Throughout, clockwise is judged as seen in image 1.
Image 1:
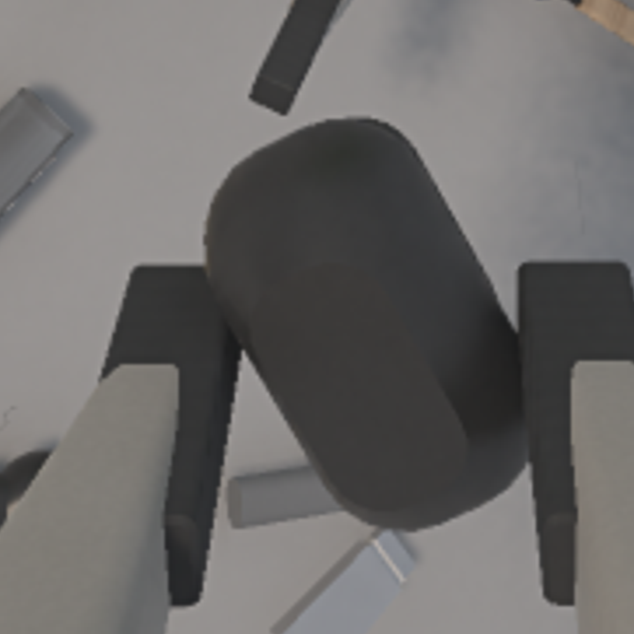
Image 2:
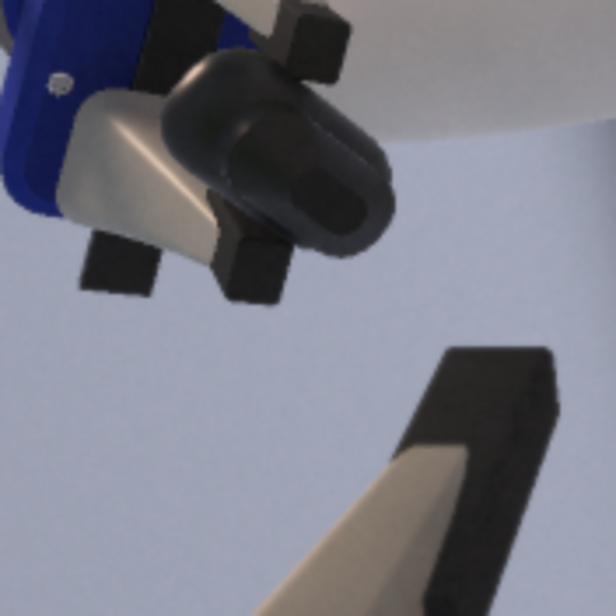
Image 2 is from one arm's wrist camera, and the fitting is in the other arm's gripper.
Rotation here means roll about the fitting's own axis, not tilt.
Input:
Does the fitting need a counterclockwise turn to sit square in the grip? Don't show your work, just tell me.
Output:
No
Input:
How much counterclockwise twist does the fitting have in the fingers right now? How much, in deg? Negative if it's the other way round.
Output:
28.1
